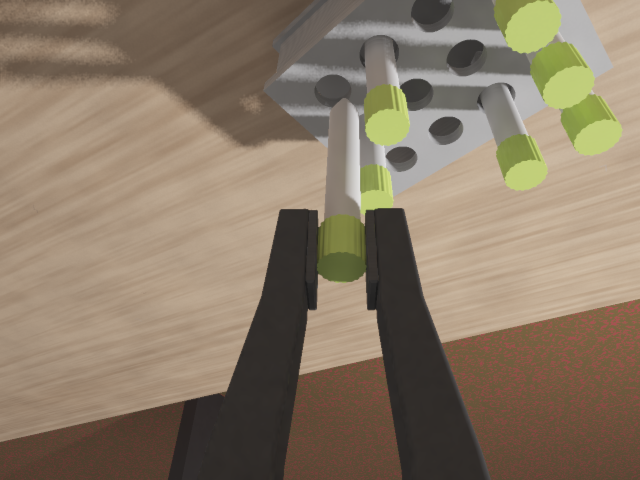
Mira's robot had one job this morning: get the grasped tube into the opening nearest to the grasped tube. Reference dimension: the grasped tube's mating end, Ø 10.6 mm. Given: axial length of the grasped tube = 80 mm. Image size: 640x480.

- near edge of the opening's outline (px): (332, 74)
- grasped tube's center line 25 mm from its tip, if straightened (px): (344, 142)
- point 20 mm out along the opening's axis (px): (332, 121)
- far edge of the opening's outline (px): (333, 107)
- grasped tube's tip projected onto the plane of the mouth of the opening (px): (344, 91)
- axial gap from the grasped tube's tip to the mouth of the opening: 6.8 mm
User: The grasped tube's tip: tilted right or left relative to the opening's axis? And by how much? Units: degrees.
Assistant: 1 degree right
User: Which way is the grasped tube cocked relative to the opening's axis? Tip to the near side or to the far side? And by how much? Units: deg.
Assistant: 1 degree to the far side
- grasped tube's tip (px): (344, 101)
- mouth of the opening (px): (332, 91)
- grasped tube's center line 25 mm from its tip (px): (343, 141)
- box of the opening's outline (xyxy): [314, 74, 351, 107]
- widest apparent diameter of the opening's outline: 37 px
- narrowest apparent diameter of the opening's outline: 33 px
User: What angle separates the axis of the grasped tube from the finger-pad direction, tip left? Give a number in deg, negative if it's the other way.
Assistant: -1
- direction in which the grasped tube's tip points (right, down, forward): [0.04, -0.74, 0.67]
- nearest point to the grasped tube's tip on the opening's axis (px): (332, 101)
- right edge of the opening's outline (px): (351, 91)
